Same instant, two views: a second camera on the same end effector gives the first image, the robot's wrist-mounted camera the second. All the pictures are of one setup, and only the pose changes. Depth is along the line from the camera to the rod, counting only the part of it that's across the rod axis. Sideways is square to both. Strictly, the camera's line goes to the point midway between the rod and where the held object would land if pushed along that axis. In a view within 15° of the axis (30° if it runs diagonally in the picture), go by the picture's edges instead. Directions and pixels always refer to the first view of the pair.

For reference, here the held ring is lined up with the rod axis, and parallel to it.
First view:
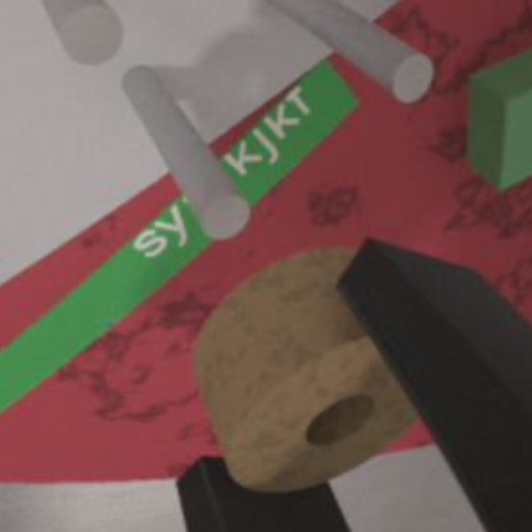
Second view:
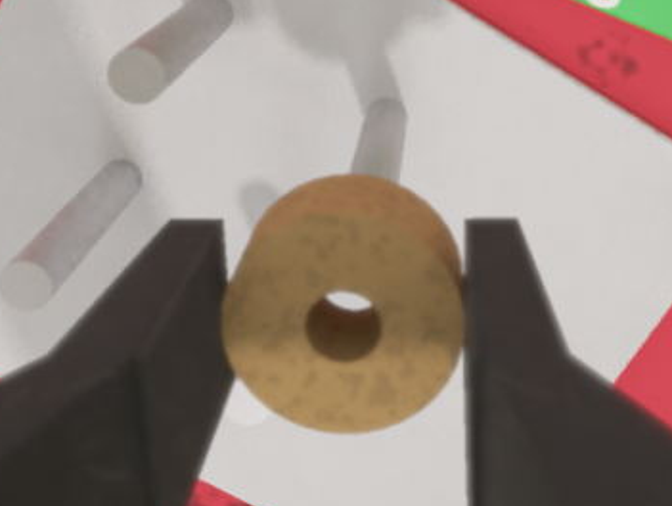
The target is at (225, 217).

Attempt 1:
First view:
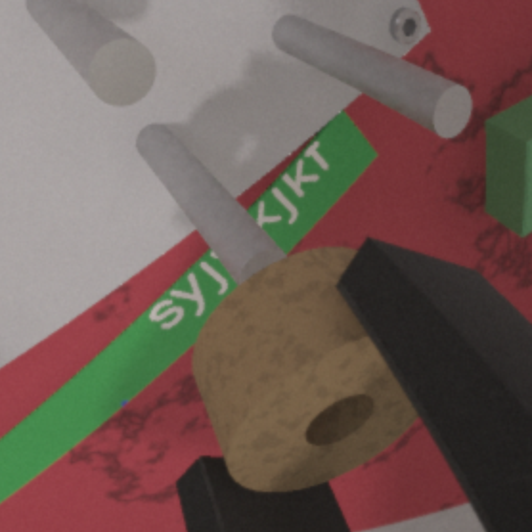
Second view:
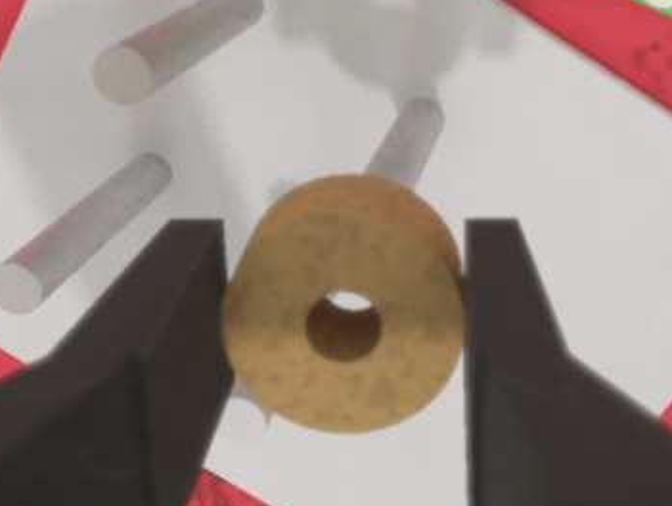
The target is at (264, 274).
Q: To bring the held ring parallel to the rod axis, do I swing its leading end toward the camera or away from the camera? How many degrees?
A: Away, 5°
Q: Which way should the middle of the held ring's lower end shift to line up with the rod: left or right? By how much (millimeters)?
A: Right, 1.5 mm

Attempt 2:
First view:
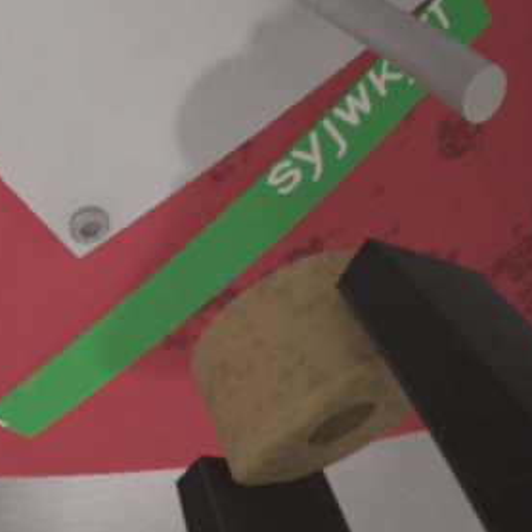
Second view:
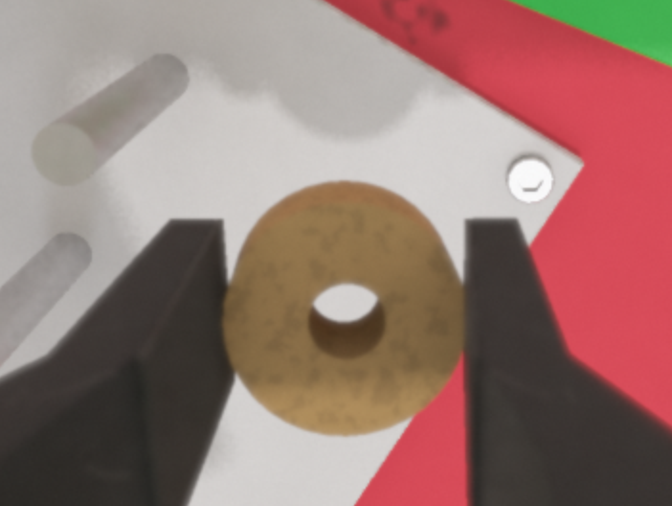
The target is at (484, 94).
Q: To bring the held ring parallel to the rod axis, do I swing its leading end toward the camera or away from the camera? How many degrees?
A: Away, 8°
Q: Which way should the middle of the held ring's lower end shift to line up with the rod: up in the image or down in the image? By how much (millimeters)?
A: Up, 30.4 mm

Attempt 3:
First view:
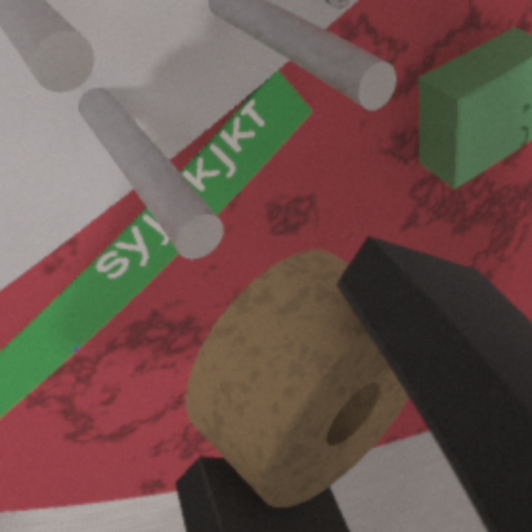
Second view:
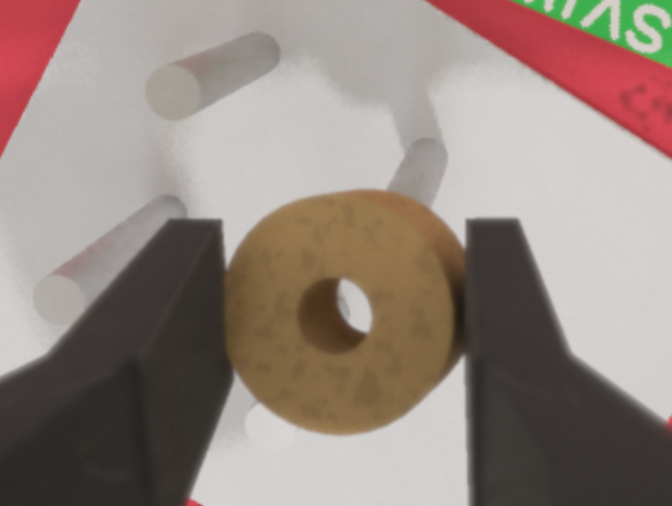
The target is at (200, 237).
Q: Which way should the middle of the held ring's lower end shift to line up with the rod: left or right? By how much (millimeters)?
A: Right, 0.8 mm

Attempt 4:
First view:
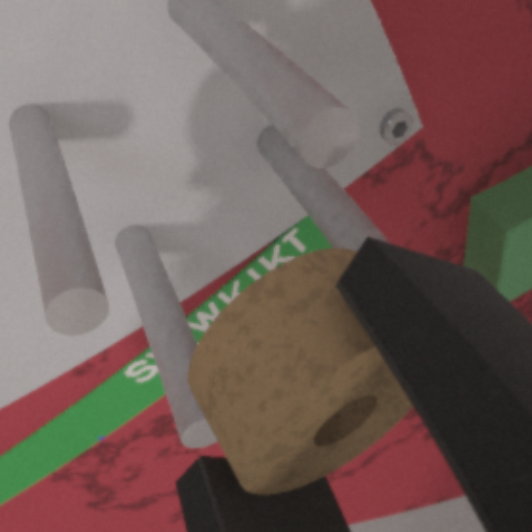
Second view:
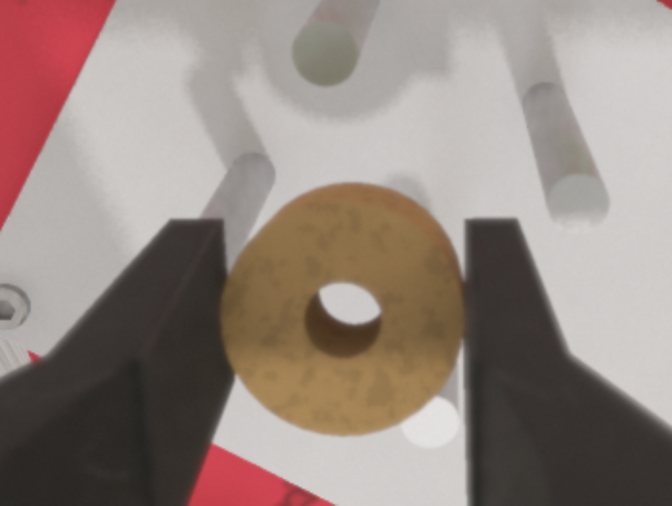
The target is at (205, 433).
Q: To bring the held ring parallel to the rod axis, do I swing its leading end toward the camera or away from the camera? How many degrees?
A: Away, 7°
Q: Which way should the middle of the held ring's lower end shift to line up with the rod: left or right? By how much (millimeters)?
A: Left, 12.5 mm

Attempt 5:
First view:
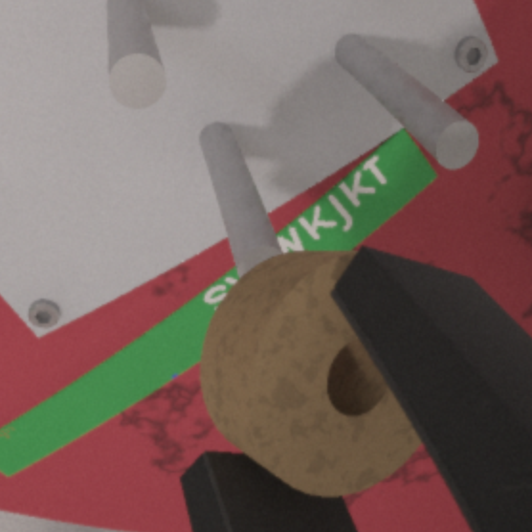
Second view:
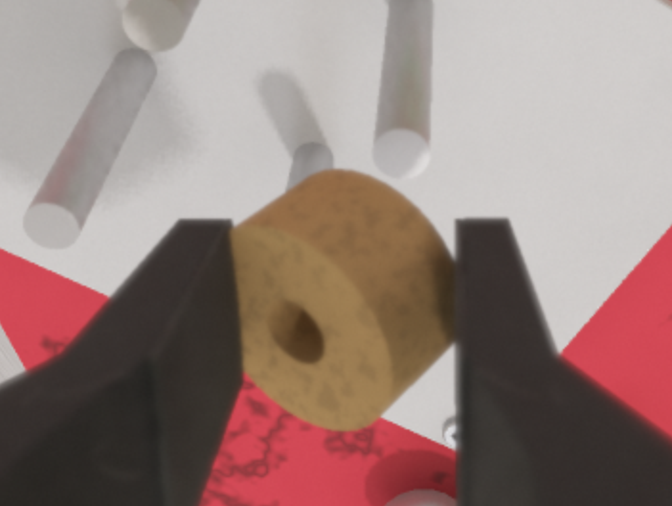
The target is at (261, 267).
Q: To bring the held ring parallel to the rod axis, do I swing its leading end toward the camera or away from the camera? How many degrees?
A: Toward, 24°
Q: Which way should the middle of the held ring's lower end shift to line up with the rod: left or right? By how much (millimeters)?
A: Left, 0.7 mm
